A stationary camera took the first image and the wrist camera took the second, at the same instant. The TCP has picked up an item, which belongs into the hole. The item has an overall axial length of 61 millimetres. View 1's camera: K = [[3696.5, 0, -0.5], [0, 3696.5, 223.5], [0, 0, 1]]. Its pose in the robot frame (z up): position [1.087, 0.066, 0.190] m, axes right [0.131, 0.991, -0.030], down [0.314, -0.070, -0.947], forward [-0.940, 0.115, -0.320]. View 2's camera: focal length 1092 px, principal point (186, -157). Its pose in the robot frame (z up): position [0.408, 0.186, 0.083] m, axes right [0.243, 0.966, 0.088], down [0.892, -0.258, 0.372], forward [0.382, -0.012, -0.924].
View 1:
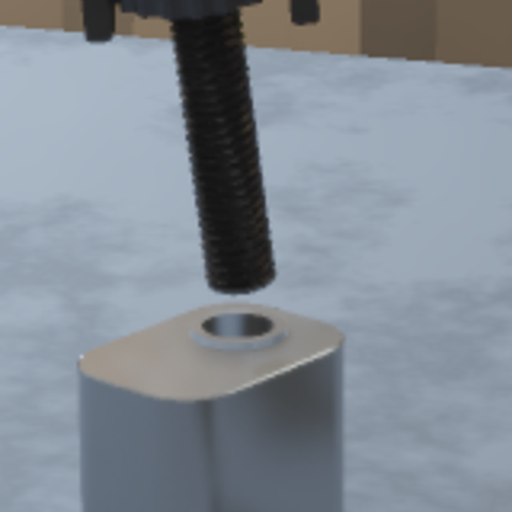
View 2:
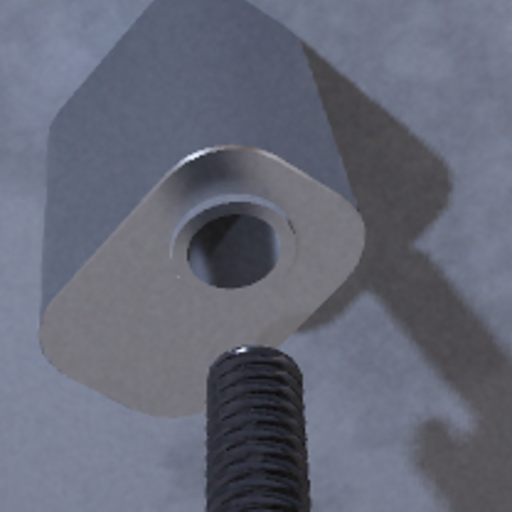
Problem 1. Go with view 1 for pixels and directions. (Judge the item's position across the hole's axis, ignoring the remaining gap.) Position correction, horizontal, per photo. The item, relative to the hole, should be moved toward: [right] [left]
Left
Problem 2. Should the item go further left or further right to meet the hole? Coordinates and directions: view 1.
left
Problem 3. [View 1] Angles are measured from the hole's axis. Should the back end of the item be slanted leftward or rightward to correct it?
It should be slanted rightward.
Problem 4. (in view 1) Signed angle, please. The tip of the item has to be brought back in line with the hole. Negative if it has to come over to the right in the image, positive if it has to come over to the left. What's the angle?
7°
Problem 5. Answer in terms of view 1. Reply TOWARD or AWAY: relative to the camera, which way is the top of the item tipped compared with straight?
TOWARD
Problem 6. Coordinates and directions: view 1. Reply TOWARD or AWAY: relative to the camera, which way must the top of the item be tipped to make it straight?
AWAY
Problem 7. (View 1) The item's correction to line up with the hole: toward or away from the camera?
Away
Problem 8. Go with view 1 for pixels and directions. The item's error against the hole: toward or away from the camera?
Toward
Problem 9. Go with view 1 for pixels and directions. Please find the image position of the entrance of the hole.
(238, 325)
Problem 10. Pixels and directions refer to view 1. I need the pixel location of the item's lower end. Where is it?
(241, 280)
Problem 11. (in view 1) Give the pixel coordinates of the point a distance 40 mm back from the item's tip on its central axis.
(210, 57)
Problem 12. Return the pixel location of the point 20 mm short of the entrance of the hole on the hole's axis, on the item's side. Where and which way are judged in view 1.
(237, 213)
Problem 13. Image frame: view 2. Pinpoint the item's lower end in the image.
(254, 374)
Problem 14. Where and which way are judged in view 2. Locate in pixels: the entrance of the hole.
(234, 252)
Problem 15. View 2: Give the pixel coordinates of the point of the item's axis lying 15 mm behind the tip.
(258, 494)
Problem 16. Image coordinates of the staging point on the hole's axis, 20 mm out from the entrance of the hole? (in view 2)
(256, 379)
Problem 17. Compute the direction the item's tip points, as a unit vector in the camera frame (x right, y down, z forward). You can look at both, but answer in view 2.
[0.03, -0.46, 0.89]
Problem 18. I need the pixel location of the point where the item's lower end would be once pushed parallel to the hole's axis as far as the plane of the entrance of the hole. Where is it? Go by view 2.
(241, 305)
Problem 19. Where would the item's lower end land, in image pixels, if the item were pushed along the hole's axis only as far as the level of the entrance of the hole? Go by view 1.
(242, 344)
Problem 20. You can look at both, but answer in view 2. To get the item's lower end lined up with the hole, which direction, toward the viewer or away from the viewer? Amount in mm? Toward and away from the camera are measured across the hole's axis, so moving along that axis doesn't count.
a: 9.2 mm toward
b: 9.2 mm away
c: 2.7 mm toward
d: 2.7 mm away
a
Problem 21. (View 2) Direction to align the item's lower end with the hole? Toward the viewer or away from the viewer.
Toward
